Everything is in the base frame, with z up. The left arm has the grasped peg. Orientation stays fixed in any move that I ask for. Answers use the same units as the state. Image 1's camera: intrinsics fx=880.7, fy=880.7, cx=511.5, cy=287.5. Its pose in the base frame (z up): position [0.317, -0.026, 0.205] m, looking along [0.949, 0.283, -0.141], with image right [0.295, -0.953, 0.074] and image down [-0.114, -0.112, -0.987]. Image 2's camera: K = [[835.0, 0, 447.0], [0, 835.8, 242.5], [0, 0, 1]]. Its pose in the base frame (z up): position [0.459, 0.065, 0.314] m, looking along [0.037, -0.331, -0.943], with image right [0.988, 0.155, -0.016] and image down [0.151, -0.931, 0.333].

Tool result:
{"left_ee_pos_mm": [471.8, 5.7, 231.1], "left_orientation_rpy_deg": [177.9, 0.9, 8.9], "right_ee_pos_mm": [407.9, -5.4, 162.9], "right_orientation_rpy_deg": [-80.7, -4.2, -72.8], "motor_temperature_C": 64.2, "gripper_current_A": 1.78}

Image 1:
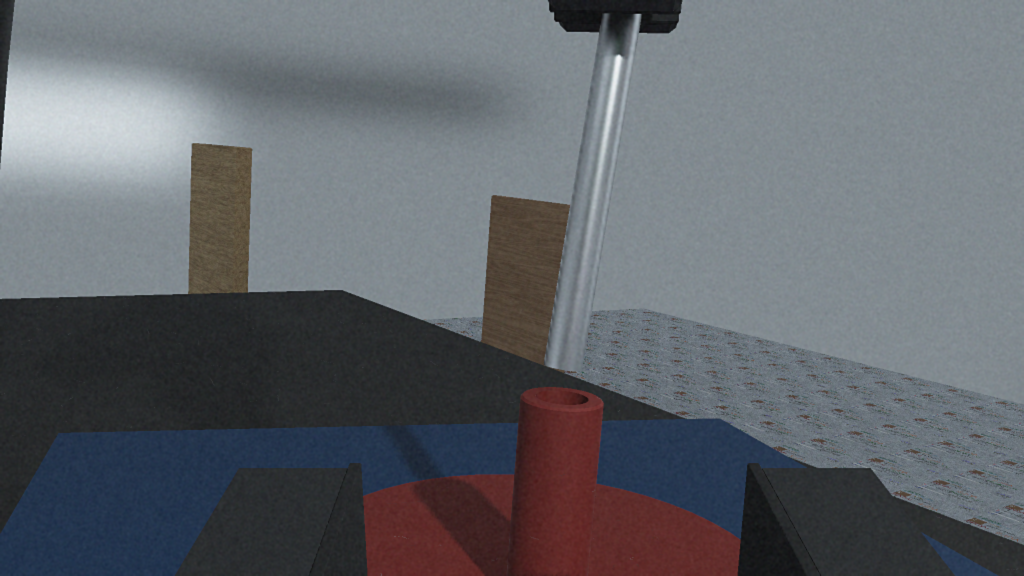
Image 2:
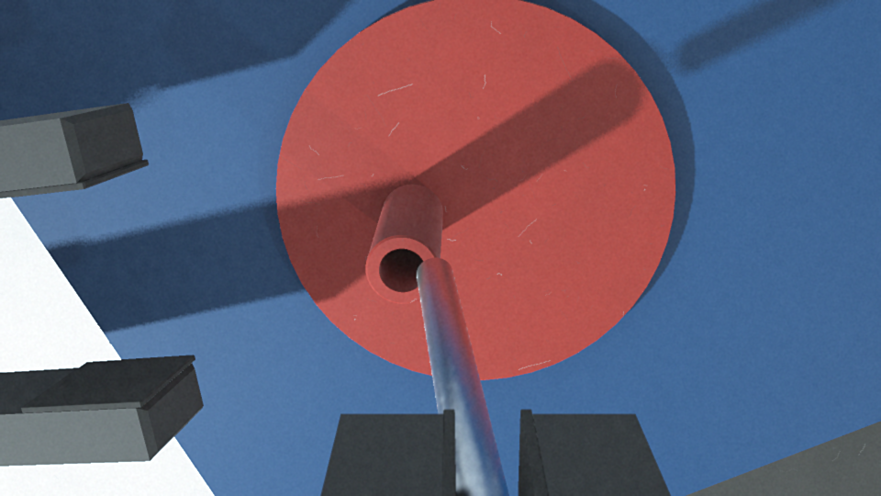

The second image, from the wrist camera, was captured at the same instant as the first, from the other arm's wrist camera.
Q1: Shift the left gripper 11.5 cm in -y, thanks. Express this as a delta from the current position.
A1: [0.0, -115.0, 0.0]
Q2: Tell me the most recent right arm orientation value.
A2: [-80.7, -4.2, -72.8]
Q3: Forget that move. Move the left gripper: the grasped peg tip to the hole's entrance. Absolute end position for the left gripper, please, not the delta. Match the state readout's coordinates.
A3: [465.7, 4.0, 227.4]
